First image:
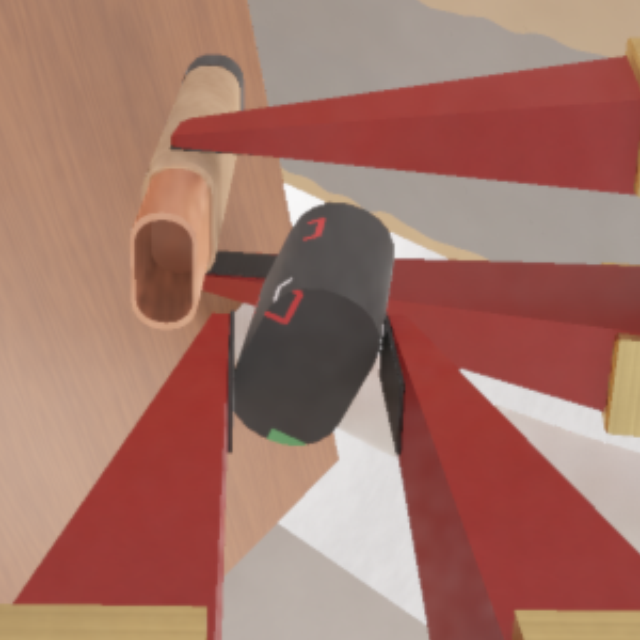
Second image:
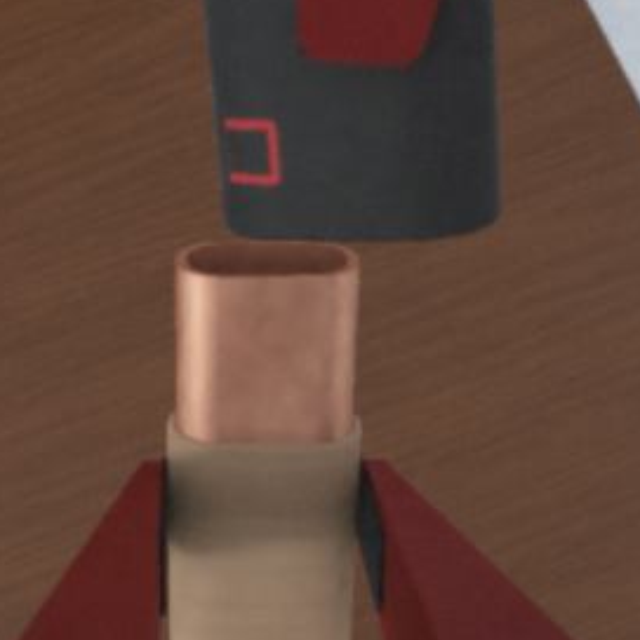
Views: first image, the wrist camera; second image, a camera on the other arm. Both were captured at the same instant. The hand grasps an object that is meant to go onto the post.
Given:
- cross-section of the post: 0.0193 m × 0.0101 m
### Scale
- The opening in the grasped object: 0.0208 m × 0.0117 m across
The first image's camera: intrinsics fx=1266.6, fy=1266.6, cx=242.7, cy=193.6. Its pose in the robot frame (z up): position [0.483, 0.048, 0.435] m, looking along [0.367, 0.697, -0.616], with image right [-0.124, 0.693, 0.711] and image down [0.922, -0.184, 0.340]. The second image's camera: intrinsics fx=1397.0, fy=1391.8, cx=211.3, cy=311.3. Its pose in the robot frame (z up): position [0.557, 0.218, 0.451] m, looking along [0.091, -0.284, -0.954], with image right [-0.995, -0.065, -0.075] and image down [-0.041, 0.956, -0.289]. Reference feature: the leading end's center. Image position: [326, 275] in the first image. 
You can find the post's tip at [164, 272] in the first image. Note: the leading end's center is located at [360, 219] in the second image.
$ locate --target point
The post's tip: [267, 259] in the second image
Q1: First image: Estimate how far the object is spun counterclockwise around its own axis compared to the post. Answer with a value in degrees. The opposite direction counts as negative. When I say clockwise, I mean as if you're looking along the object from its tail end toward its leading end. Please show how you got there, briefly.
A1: Across its leading end, its midline runs from [278, 253] to [374, 297]
Matched to the post, that would run from [274, 270] to [379, 280]
So it's rolled about 23° clockwise
So: -23
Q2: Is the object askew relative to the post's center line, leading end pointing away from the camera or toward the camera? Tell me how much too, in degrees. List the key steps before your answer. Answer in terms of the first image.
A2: If it were straight, the object would be seen about 25° from end-on
It's seen about 31° from end-on
Its tail end leans 31 - 25 = 6° away from the camera, so its leading end points toward the camera
So: 6° toward
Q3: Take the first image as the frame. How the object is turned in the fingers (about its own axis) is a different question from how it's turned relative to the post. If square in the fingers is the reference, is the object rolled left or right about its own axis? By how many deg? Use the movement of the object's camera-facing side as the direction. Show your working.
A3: Across its leading end, its midline runs from [278, 253] to [374, 297]
Square in the fingers, that would run from [274, 270] to [379, 280]
So it's rolled about 22° right
So: 22° right
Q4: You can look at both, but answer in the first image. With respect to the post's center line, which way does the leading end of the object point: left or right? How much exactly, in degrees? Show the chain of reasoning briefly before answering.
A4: Leading end at [326, 275]
20 mm back along its center line: [306, 355]
If it were straight, that would be at [325, 344]
The difference has a component of 16.3 px left
At about 8.11 px/mm, that's 16.3 / 8.11 = 2.0 mm
Its tail end leans asin(2.0 / 20) = 6° that way, so its leading end points right
So: 6° right
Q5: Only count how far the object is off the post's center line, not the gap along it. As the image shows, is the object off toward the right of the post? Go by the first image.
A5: Yes
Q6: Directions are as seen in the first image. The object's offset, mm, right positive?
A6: 23.1 mm
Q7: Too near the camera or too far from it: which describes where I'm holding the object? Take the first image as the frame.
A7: Too near the camera.
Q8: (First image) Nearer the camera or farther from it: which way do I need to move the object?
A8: Farther from it.
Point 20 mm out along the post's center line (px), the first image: [145, 333]
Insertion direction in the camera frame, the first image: [0.07, -0.36, 0.93]
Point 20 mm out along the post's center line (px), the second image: [270, 71]
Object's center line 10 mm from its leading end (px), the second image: [352, 103]
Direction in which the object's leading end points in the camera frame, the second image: [0.09, 0.95, 0.29]
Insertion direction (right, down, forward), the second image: [0.00, 0.92, 0.40]
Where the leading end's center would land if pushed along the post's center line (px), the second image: [354, 358]
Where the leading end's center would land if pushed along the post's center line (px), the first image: [326, 238]
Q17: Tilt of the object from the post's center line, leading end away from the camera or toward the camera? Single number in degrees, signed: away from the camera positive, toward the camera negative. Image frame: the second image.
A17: -6
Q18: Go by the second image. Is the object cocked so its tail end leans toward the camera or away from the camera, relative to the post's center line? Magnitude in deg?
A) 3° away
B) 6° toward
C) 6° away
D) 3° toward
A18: C
